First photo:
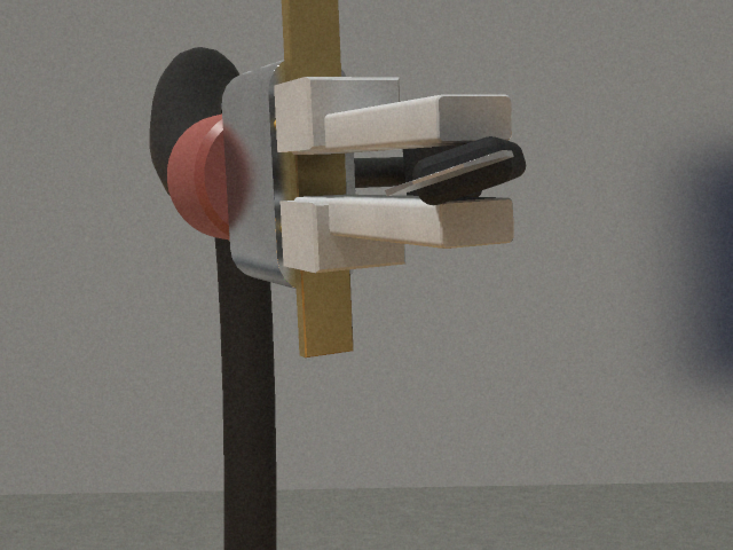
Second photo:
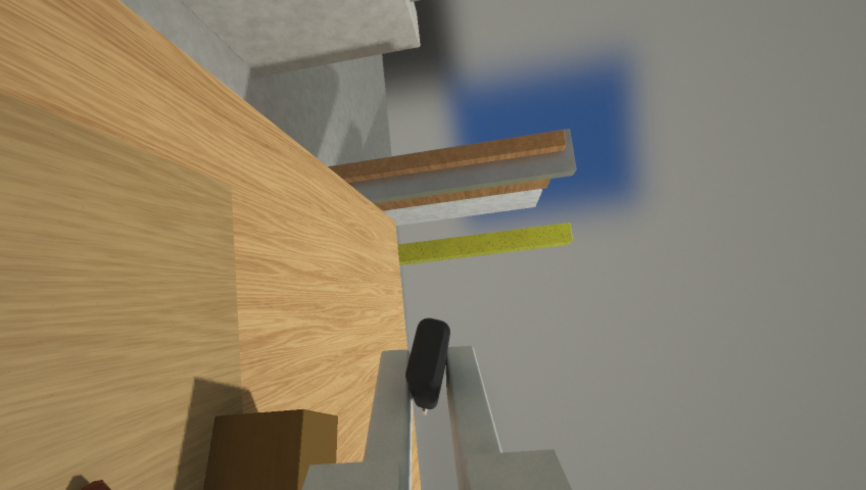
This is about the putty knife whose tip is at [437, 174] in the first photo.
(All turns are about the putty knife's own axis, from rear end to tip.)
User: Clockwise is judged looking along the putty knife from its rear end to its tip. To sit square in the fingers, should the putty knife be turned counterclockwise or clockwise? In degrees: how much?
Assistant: 16 degrees counterclockwise

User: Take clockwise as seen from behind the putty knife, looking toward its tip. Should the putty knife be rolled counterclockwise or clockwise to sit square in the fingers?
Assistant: counterclockwise
